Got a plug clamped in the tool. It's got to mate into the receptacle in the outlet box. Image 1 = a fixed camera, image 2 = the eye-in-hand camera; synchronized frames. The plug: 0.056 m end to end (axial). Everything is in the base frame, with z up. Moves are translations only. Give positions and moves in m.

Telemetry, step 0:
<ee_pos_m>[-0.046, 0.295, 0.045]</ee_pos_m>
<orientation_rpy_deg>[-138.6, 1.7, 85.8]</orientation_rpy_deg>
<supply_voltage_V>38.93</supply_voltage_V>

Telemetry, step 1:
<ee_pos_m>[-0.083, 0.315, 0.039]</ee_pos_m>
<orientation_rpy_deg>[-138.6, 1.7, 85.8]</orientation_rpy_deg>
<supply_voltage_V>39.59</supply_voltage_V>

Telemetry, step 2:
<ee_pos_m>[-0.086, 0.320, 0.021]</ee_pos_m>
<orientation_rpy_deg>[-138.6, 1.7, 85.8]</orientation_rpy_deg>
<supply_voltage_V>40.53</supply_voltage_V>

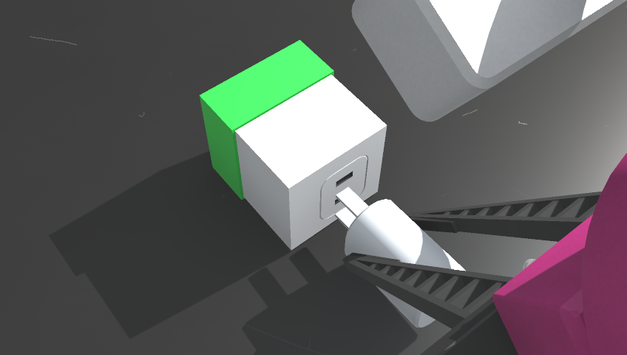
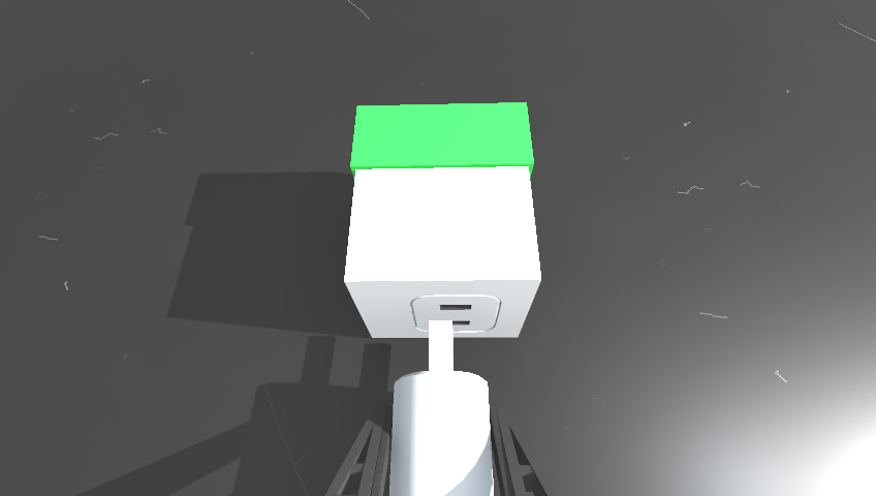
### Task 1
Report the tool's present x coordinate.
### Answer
-0.086 m
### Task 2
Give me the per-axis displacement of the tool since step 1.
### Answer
[-0.003, 0.005, -0.018]
